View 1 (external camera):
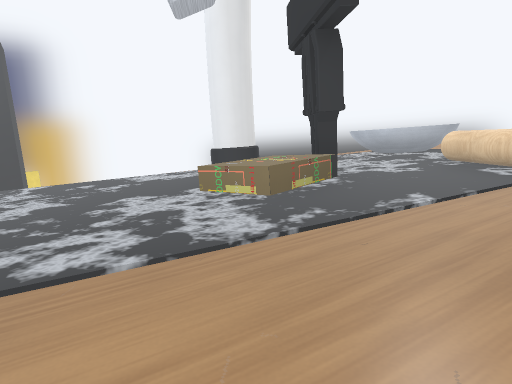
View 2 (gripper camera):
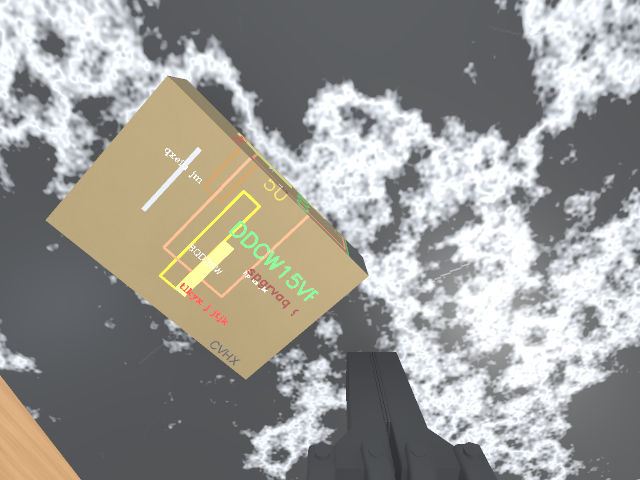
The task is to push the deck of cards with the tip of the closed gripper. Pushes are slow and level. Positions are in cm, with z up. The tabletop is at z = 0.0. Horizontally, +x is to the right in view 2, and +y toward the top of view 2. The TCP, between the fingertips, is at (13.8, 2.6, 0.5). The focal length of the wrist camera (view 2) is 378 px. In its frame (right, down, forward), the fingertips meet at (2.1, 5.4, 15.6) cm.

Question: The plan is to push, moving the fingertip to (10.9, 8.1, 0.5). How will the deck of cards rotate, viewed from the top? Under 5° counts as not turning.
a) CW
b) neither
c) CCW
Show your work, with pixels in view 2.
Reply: The push goes from (370, 369) to (298, 244).
In view 2, it goes mostly up.
The center of mass is at (218, 240). Projected to the push's height, it's at (221, 236).
The push's line passes right of the center of mass.
Pushing up, right of the center of mass, turns it counterclockwise.
Answer: c
